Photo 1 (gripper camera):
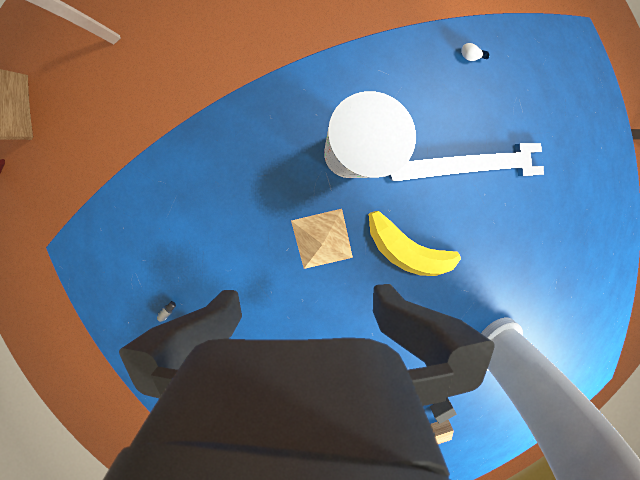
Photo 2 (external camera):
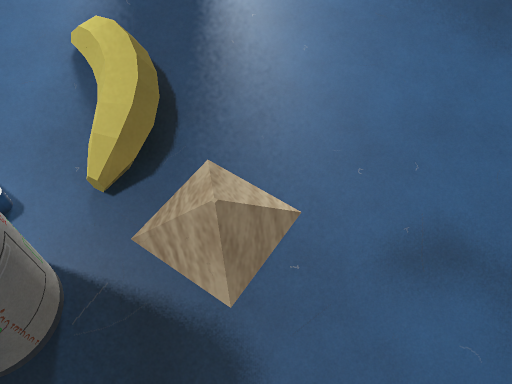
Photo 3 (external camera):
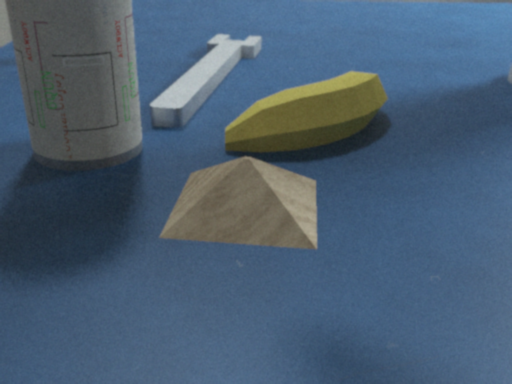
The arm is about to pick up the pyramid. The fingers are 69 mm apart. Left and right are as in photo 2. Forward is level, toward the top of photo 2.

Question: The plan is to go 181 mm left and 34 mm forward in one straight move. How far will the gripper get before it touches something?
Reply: All the way
